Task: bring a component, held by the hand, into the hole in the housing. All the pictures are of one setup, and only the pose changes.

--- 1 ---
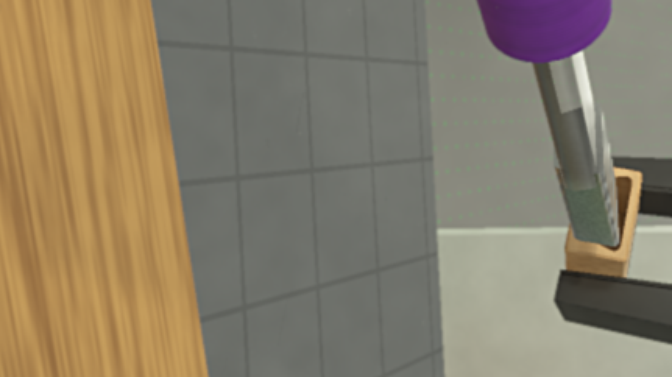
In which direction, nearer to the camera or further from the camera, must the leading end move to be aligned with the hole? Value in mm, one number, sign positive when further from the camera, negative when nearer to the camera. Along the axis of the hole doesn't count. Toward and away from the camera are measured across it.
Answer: 5.9
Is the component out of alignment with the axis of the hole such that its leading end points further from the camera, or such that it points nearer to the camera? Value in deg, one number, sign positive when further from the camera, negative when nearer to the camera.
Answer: -11
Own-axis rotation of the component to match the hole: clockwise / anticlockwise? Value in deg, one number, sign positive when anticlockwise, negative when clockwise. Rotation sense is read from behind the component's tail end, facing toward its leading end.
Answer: -13
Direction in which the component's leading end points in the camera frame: [0.20, 0.64, 0.75]
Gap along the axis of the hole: 11.9 mm

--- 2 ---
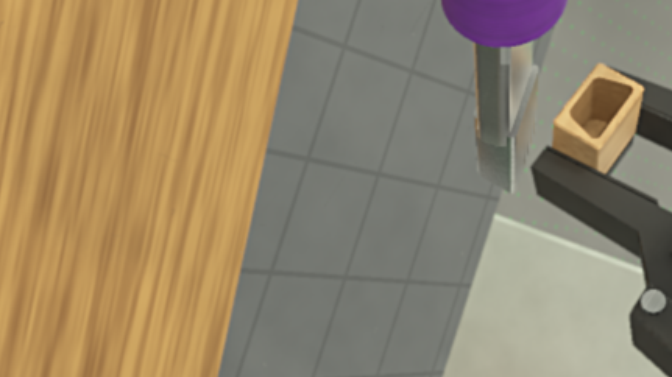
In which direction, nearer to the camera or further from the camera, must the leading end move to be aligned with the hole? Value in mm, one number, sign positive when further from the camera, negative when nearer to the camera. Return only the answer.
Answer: 23.9
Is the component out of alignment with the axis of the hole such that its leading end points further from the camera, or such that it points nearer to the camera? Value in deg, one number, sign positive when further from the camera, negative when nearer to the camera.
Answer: 0
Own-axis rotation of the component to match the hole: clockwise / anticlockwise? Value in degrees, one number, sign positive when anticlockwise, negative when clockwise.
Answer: -18
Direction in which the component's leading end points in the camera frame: [0.00, 0.50, 0.86]
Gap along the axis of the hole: 20.0 mm
